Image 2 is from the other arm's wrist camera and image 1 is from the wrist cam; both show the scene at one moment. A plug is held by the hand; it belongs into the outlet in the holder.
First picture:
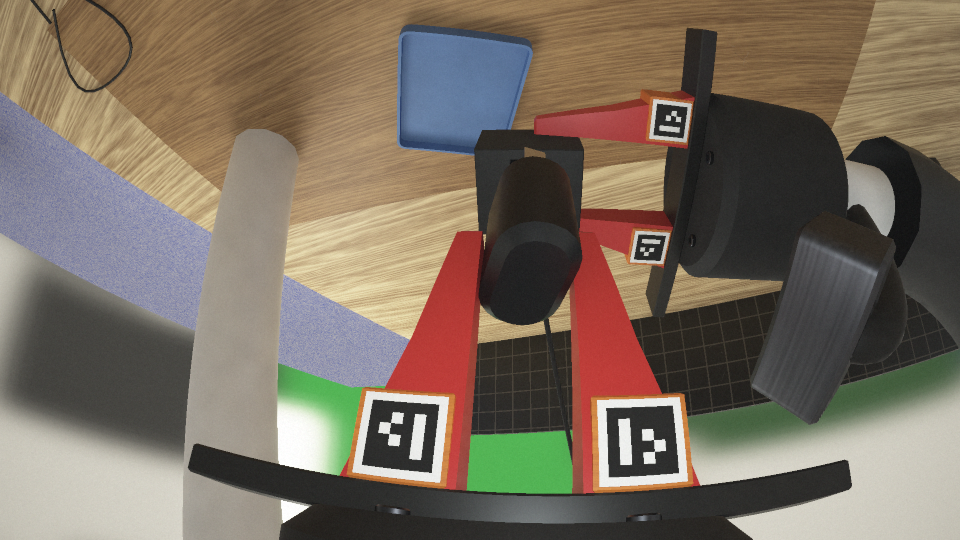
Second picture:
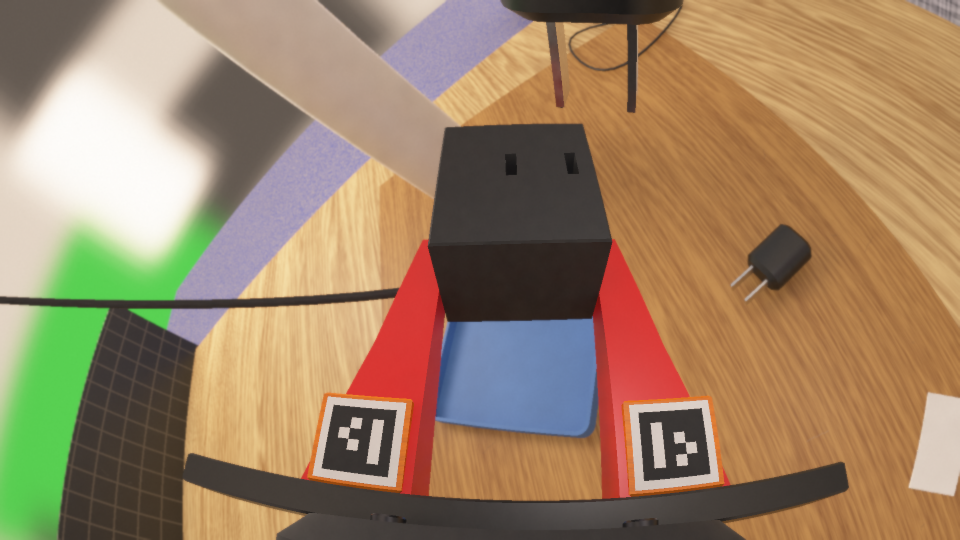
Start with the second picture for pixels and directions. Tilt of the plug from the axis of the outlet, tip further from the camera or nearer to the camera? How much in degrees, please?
further, 2 degrees

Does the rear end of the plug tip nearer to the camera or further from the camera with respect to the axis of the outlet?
nearer
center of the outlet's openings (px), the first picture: x=520, y=180
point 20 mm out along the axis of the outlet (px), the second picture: x=543, y=78
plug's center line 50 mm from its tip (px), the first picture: x=528, y=279
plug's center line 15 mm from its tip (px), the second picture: x=593, y=26
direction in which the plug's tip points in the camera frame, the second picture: [0.20, 0.58, 0.79]
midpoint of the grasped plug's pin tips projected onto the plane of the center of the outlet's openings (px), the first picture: x=528, y=153

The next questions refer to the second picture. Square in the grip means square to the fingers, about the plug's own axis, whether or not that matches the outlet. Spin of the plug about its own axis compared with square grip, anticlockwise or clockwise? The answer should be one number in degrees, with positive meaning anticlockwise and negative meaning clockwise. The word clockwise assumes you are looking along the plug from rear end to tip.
-17

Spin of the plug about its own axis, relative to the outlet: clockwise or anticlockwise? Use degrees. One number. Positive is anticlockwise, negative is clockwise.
-17

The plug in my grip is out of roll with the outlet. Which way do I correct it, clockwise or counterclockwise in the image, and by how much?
Counterclockwise, by 17°.

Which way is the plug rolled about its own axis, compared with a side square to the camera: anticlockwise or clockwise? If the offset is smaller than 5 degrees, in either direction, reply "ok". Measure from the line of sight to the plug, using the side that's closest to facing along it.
clockwise
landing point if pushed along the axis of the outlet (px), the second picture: x=589, y=171
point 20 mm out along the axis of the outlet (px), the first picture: x=518, y=203
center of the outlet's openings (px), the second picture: x=541, y=163
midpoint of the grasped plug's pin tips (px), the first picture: x=527, y=169

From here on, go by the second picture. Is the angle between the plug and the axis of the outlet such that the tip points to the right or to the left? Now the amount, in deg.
right, 7 degrees

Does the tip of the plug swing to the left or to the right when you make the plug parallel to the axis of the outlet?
left
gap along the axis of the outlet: 17 mm

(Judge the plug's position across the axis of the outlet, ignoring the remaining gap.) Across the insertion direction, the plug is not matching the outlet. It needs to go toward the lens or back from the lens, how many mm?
Back from the lens, 1 mm.

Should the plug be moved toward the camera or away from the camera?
away from the camera
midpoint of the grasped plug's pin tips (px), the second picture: x=597, y=101

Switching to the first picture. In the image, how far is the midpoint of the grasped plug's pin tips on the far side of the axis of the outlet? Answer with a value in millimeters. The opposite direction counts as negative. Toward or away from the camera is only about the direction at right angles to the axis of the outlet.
-10

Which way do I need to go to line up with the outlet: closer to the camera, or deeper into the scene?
Deeper into the scene.

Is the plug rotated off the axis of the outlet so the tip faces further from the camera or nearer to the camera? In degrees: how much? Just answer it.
nearer, 7 degrees
